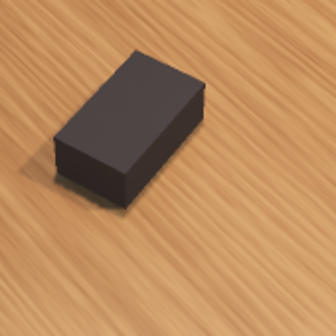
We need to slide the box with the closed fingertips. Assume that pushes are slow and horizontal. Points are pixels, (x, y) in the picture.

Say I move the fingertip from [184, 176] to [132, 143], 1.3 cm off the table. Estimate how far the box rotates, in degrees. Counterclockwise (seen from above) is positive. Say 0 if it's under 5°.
-17
